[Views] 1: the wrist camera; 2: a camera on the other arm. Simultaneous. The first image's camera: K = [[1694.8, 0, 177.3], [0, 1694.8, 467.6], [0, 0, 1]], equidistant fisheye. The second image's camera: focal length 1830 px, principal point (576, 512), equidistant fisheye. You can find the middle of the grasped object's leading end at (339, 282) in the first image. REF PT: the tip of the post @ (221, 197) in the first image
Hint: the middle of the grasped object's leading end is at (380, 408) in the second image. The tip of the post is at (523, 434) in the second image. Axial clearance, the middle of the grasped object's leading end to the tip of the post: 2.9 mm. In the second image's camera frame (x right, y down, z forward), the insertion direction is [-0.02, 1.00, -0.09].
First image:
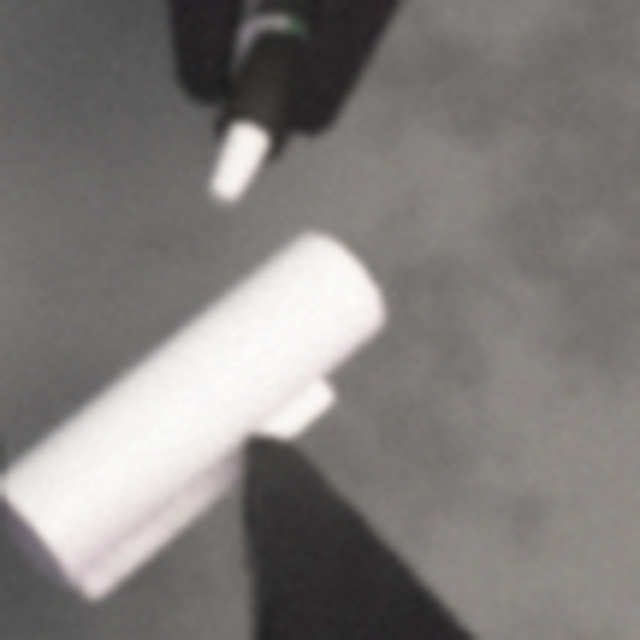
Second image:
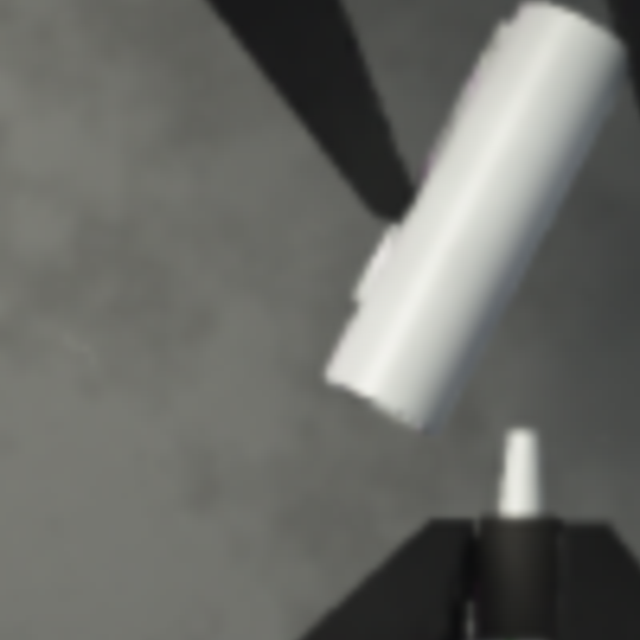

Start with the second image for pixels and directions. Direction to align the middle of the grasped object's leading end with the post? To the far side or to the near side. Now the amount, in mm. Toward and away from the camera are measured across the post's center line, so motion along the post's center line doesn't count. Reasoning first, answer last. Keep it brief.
The second image: leading end at (380, 408), post at (523, 434)
The first image: leading end at (339, 282), post at (221, 197)
Let g be the gap along the axis, d the offset away from the second image's camera, and s the offset to the right in the second image
s ≈ -14.3 mm
In the second image it looks 2.2 mm out along the axis: 0.99 g - 0.13 d - 0.01 s = 2.2
In the first image it looks 3.0 mm out along the axis: 0.87 g + 0.47 d + 0.15 s = 3.0
Solving: g = 2.8 mm, d = 5.7 mm
Answer: 5.7 mm to the near side
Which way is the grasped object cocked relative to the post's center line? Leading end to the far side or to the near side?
far side
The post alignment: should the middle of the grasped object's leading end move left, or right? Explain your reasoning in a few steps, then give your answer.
Leading end at (380, 408), post at (523, 434)
Gap along the axis ≈ 2.9 mm
Pushed straight on, it lands at (379, 436)
Its miss has a component of 144.4 px left
Scale that way ≈ 10.11 px/mm
Offset = 144.4 / 10.11 = 14.3 mm
Answer: right
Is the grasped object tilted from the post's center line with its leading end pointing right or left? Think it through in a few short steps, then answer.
Leading end at (380, 408)
30 mm back along its center line: (517, 148)
If it were straight, that would be at (392, 121)
The difference has a component of 125.3 px right
At about 9.73 px/mm, that's 125.3 / 9.73 = 12.9 mm
Its rear end leans asin(12.9 / 30) = 25° that way, so its leading end points left
Answer: left
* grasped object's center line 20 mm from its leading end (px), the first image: (202, 394)
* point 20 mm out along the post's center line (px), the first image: (150, 352)
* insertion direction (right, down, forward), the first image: [0.37, -0.86, 0.35]
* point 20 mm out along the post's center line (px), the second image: (529, 234)
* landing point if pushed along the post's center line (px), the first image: (348, 260)
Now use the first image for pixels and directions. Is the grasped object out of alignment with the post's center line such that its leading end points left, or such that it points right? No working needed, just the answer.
right
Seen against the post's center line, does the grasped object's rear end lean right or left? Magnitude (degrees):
26 degrees left
